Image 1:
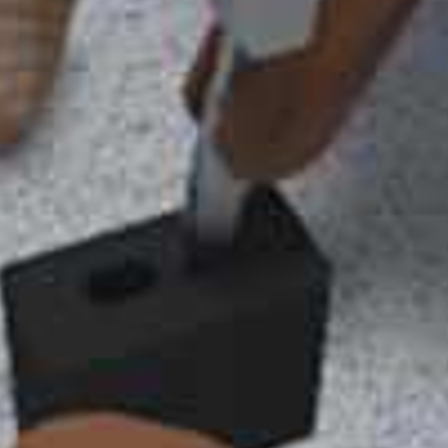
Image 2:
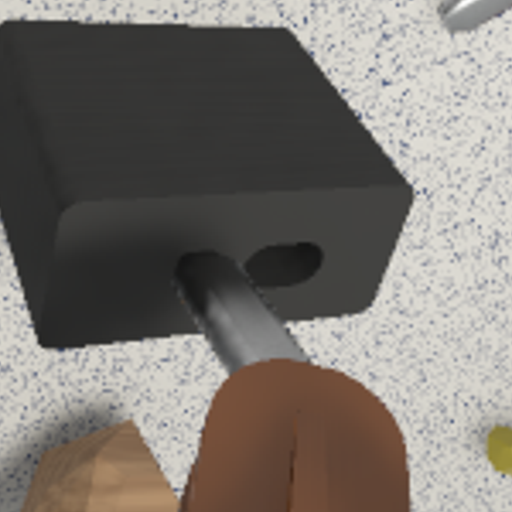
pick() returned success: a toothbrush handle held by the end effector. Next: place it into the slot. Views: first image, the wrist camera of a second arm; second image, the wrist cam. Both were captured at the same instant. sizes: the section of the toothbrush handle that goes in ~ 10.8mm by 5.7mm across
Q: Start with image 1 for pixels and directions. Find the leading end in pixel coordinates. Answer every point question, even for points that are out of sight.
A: (203, 266)
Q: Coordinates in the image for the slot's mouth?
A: (121, 282)
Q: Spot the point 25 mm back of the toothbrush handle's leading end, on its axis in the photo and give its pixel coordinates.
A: (216, 187)
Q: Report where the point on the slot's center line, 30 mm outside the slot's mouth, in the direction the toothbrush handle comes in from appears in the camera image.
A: (116, 165)
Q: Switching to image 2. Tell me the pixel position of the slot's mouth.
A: (283, 265)
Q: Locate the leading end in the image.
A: (198, 261)
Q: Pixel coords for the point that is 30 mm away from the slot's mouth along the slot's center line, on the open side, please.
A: (367, 413)
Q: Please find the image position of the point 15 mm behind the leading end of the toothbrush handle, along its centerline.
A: (236, 318)
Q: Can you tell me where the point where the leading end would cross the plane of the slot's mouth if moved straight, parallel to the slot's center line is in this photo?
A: (197, 259)
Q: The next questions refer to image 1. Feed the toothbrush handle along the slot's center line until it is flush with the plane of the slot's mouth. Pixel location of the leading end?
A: (203, 267)
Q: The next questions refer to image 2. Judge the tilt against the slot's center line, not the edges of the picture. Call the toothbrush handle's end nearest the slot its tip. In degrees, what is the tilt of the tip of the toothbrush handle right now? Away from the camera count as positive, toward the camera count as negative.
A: +9°
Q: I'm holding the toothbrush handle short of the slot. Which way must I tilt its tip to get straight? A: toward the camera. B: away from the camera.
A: A
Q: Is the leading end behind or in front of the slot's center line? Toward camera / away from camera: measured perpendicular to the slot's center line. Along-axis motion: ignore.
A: In front
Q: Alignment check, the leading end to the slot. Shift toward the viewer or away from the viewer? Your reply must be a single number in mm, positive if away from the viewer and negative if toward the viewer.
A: 10.7
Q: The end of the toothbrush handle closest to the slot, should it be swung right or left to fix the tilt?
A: It should be swung right.
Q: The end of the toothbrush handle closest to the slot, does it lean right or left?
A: It leans left.
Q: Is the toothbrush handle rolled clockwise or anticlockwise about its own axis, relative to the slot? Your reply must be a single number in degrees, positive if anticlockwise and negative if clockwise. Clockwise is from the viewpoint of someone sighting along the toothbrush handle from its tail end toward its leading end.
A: 0
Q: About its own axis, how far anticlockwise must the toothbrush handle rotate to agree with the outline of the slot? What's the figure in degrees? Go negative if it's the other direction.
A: 0
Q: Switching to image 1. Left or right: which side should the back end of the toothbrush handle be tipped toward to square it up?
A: Left
